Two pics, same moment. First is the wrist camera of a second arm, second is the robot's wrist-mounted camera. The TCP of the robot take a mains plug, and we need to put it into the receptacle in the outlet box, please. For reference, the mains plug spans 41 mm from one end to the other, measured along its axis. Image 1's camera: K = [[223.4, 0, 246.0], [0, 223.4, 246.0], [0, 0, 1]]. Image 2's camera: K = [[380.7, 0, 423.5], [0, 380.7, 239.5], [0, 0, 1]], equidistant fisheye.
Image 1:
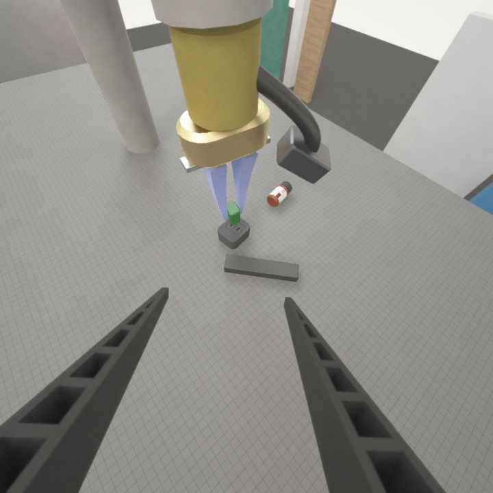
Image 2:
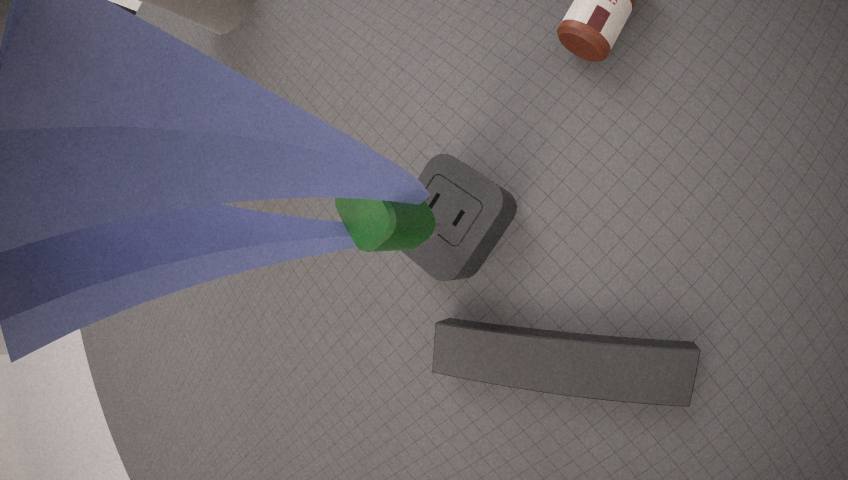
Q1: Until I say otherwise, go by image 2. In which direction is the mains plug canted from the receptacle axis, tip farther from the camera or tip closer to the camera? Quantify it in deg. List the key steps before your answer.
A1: Tip at (431, 216)
30 mm back along its center line: (383, 211)
If it were straight, that would be at (386, 205)
The difference has a component of 1.5 px farther from the camera
At about 2.75 px/mm, that's 1.5 / 2.75 = 0.5 mm
Its rear end leans asin(0.5 / 30) = 1° that way, so its tip points closer to the camera
Final answer: Closer, 1 degree
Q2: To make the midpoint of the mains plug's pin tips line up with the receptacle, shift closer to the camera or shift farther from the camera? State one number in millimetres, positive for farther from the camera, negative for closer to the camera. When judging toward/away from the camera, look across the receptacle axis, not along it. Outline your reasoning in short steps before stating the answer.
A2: Image 2: tip at (431, 216), receptacle at (446, 209)
Image 1: tip at (233, 224), receptacle at (235, 226)
Let g be the gap along the axis, d the offset away from image 2's camera, and s the offset downward in image 2
s ≈ 3.9 mm
In image 2 it looks 4.5 mm out along the axis: 0.43 g + 0.9 d - 0.03 s = 4.5
In image 1 it looks 2.9 mm out along the axis: 0.59 g + 0.31 d - 0.74 s = 2.9
Solving: g = 9.5 mm, d = 0.6 mm
Final answer: -0.6
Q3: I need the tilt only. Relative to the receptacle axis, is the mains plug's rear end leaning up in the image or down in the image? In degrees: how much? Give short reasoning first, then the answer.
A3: Tip at (431, 216)
30 mm back along its center line: (383, 211)
If it were straight, that would be at (386, 205)
The difference has a component of 5.7 px down in the image
At about 3.33 px/mm, that's 5.7 / 3.33 = 1.7 mm
Its rear end leans asin(1.7 / 30) = 3° that way, so its tip points up in the image
Final answer: Down, 3 degrees
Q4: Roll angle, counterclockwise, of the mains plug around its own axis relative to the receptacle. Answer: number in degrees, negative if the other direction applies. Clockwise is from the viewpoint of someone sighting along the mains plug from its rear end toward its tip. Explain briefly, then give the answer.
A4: Across its tip, its midline runs from (421, 200) to (441, 231)
Matched to the receptacle, that would run from (417, 205) to (445, 226)
So it's rolled about 21° clockwise
Final answer: -21
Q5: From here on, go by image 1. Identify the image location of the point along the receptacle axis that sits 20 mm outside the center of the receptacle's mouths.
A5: (234, 218)
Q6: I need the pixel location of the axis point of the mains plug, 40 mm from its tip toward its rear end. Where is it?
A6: (232, 207)
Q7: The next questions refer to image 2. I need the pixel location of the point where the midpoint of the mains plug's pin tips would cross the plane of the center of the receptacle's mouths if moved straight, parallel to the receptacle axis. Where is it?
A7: (442, 218)
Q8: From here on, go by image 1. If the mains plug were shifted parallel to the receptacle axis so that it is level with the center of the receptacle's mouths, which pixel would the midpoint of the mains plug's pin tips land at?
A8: (233, 228)
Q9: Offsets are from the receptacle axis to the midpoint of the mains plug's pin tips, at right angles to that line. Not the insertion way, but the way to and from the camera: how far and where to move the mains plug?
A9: 3.3 mm farther from the camera
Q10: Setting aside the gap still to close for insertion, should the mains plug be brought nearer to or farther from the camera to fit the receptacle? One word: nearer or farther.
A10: farther
